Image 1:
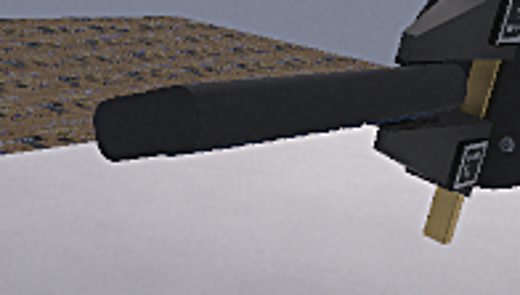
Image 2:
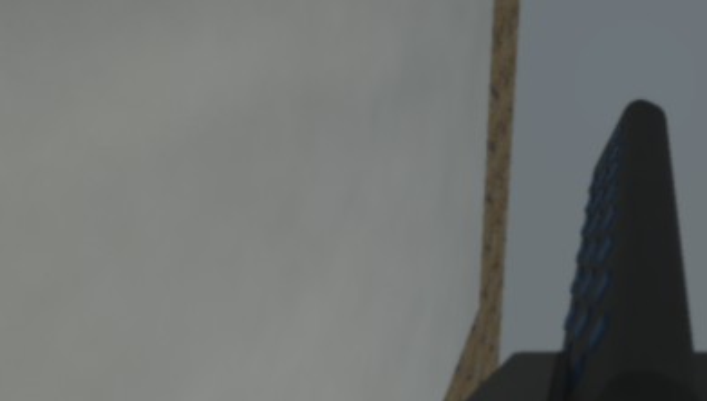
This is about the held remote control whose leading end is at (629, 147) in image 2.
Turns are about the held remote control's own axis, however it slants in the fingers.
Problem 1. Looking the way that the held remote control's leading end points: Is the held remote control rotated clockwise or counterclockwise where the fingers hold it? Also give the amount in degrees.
clockwise, 26°
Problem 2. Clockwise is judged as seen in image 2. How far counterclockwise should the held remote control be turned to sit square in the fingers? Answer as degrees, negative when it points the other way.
26
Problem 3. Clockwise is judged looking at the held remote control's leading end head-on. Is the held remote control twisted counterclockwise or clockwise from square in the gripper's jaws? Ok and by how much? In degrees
counterclockwise, 26°
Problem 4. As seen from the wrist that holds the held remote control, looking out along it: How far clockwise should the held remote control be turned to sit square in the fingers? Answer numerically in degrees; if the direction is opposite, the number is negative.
-26
